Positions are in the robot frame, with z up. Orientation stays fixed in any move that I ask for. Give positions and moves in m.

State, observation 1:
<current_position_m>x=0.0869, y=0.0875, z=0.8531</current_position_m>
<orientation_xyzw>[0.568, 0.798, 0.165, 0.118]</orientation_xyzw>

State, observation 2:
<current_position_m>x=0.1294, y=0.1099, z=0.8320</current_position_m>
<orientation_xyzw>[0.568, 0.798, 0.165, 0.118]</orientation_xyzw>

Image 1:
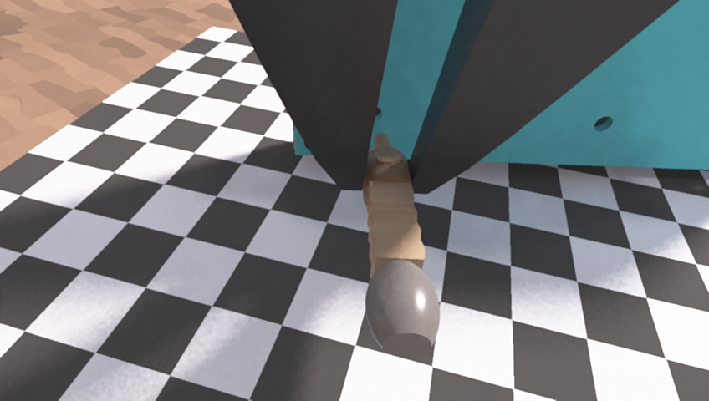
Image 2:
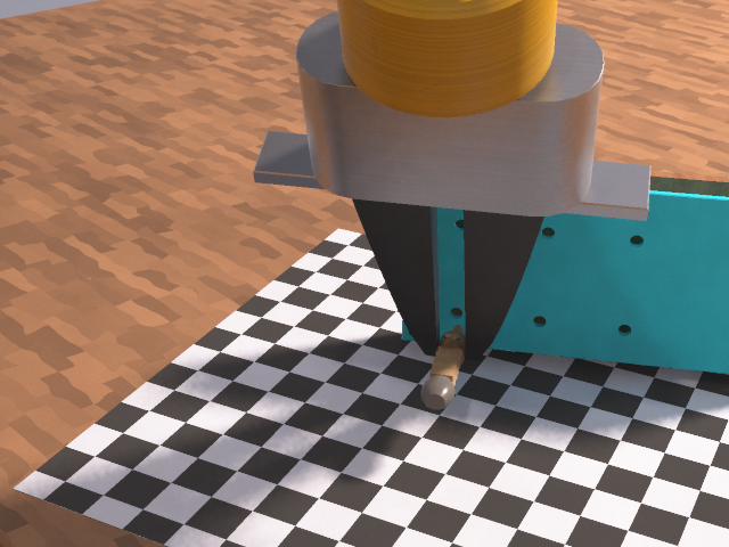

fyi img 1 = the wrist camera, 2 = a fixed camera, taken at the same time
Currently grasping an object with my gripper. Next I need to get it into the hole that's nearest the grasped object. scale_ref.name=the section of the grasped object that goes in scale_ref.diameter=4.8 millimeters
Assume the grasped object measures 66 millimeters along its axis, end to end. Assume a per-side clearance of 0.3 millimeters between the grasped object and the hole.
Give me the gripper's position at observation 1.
x=0.0869, y=0.0875, z=0.8531
